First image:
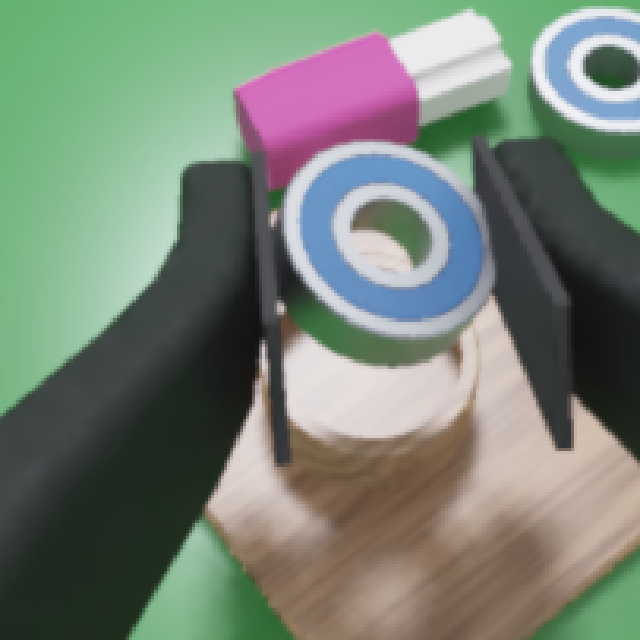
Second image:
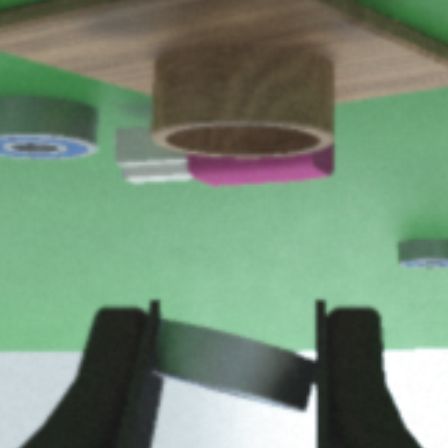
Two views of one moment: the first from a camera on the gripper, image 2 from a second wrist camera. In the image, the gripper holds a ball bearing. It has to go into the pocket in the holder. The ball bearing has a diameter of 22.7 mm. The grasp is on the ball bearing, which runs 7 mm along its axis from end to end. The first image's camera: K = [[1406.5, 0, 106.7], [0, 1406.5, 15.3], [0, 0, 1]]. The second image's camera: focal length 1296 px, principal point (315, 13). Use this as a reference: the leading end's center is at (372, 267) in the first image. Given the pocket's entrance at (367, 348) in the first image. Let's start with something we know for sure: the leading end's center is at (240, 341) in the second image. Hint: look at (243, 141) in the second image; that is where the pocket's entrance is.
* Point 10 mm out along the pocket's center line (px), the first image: (368, 310)
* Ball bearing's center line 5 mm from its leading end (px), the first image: (385, 244)
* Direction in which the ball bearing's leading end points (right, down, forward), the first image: [-0.12, 0.61, 0.78]
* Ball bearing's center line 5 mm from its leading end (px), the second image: (231, 377)
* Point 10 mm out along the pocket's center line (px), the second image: (242, 207)
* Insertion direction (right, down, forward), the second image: [0.00, -0.96, 0.29]
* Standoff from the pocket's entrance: 29.3 mm
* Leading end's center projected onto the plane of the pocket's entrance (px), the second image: (244, 134)
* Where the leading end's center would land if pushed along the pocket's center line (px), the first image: (368, 385)
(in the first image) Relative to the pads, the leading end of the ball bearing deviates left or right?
Left
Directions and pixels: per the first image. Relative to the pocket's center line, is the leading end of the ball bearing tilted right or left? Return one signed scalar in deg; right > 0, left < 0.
-15
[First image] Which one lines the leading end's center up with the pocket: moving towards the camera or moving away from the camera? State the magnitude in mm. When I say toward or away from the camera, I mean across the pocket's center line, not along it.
Away, 4.9 mm
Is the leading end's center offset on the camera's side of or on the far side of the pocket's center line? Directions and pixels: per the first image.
Camera's side
